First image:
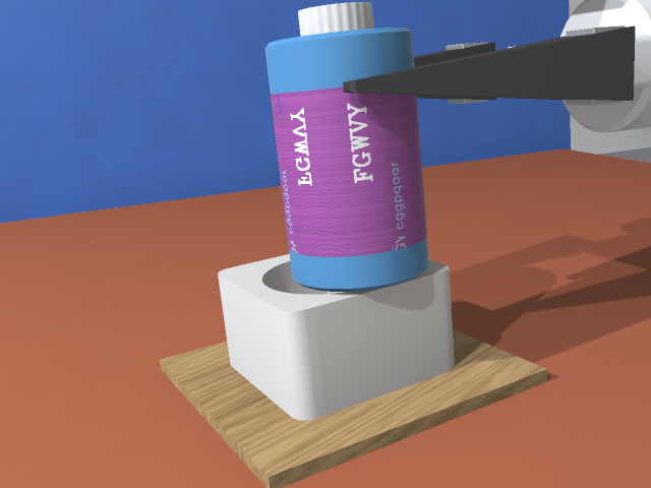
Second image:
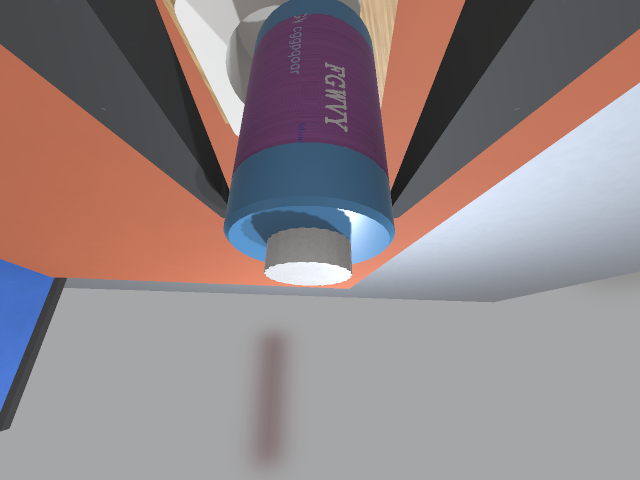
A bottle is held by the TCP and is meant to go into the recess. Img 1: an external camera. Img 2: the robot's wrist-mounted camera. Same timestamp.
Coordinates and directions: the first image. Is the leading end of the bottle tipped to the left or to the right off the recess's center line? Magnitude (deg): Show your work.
Leading end at [360, 272]
50 mm back along its center line: [350, 167]
If it were straight, that would be at [351, 167]
The difference has a component of 0.9 px to the left
At about 2.2 px/mm, that's 0.9 / 2.2 = 0.4 mm
Its back end leans asin(0.4 / 50) = 0° that way
Answer: 0°
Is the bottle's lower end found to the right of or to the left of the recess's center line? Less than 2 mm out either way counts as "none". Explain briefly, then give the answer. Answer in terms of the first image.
Leading end at [360, 272], recess at [333, 271]
Gap along the axis ≈ 1.4 mm
Pushed straight in, it lands at [360, 275]
Its miss has a component of 27.1 px to the right
Scale that way ≈ 2.08 px/mm
Offset = 27.1 / 2.08 = 13.0 mm
Answer: Right
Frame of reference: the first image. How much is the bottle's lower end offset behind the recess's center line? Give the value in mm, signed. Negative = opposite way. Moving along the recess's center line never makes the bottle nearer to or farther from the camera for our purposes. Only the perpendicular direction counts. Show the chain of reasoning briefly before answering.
The first image: leading end at [360, 272], recess at [333, 271]
The second image: leading end at [313, 65], recess at [287, 77]
Let g be the gap along the axis, d the offset away from the first image's camera, and s the offset to the right in the first image
s ≈ 13.0 mm
In the first image it looks -1.8 mm out along the axis: 0.96 g + 0.28 d - 0.01 s = -1.8
In the second image it looks 14.0 mm across the axis (right is positive): -0.96 d + 0.27 s = 14.0
Solving: g = 1.4 mm, d = -10.9 mm
Answer: -10.9
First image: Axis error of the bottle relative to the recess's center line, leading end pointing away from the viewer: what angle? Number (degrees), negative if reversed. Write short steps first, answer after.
If it were straight, the bottle would be seen about 73° from end-on
It's seen about 75° from end-on
Its back end leans 75 - 73 = 2° away from the viewer, so its leading end points toward the viewer
Answer: -2
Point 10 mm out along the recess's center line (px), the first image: [331, 251]
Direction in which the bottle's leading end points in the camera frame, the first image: [0.10, 0.97, 0.22]
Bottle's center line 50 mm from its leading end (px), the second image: [311, 133]
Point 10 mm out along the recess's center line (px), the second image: [287, 88]
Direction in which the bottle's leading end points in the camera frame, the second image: [0.02, -0.91, 0.41]
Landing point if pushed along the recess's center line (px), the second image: [313, 63]
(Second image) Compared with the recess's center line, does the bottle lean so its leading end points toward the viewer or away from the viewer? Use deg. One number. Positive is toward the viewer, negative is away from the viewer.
0
